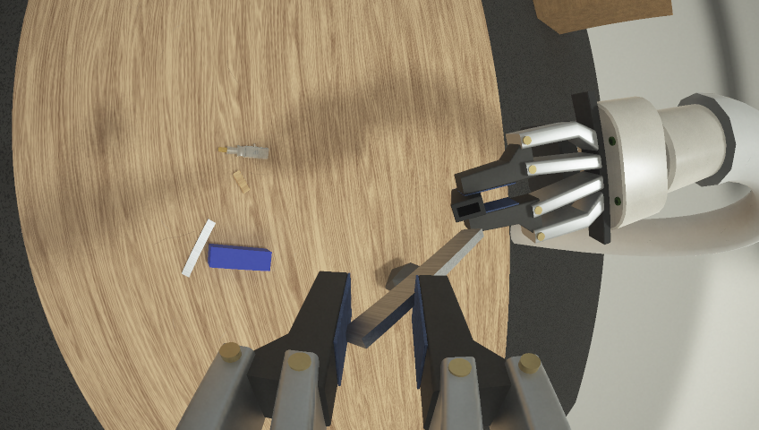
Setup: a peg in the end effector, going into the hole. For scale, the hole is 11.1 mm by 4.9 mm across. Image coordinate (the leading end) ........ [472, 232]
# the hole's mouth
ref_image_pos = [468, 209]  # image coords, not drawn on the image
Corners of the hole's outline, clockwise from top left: [456, 208], [478, 202], [480, 211], [459, 217]
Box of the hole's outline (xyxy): [456, 202, 480, 217]
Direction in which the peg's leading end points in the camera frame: [0.66, -0.37, 0.66]
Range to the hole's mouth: 15.4 cm
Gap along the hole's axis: 25 mm
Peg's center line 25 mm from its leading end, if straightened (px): [476, 259]
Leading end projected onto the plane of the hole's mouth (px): [470, 214]

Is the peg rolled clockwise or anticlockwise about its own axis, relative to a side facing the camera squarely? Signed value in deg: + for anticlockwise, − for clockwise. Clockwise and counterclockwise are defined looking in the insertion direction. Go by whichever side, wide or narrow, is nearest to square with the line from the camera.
-34

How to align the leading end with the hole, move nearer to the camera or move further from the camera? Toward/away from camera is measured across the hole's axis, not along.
Nearer

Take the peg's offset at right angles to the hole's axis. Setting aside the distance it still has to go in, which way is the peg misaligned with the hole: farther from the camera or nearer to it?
Farther

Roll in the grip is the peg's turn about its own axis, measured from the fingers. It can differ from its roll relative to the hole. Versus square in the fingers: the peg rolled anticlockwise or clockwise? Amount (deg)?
27° anticlockwise

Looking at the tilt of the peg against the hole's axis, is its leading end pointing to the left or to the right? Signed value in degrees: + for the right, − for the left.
30

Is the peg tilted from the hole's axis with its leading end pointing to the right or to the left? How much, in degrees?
30° right

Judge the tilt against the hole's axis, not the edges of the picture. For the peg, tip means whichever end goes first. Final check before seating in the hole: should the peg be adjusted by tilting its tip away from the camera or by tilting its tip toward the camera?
It should be adjusted by tilting its tip 3° away from the camera.

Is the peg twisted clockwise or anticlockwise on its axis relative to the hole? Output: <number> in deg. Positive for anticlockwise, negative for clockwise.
0
